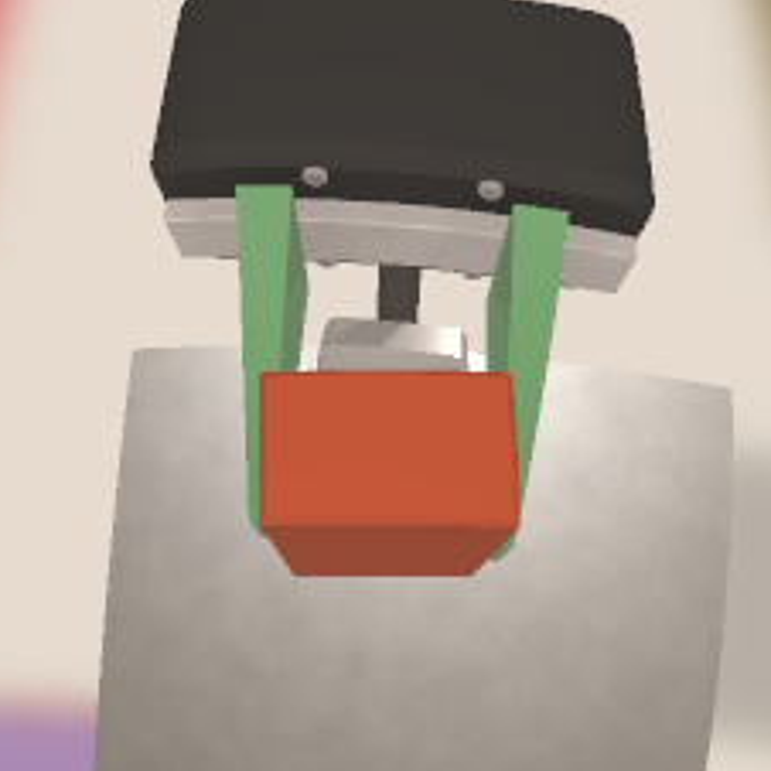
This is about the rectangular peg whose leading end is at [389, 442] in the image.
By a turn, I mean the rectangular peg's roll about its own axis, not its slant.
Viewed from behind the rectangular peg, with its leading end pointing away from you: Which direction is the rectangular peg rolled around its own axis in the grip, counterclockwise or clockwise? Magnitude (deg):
Clockwise, 6 degrees
